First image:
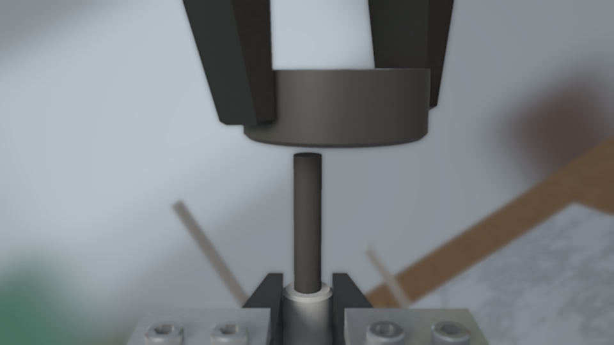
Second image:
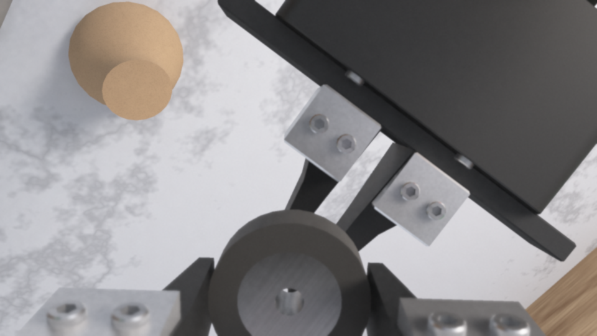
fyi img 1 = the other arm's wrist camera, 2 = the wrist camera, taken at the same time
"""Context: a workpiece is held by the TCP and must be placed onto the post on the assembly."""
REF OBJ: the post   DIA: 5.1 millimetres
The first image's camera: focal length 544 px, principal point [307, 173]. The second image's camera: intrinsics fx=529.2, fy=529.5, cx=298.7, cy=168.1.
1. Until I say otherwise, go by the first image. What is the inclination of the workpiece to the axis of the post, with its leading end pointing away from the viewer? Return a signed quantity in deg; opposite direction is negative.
-1

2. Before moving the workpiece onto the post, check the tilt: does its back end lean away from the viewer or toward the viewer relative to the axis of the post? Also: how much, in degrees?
1° away

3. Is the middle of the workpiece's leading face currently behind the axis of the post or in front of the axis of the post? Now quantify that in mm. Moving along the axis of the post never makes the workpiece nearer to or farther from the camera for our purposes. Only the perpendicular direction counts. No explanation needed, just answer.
3.0 mm in front

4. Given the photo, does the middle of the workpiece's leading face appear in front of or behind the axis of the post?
In front

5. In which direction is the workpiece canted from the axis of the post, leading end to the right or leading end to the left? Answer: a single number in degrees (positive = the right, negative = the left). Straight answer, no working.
0

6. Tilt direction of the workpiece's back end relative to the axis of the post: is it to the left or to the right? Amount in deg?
0°
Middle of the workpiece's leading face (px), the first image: [334, 135]
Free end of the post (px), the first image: [307, 154]
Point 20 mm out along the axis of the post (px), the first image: [307, 36]
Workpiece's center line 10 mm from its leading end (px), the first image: [335, 74]
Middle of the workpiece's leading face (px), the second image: [290, 280]
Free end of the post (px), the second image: [299, 297]
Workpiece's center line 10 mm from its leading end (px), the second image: [289, 300]
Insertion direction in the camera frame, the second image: [0.00, -0.14, 0.99]
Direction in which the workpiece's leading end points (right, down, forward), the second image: [0.01, -0.17, 0.99]
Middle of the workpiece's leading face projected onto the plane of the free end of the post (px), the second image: [290, 273]
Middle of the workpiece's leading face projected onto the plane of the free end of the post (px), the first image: [334, 157]
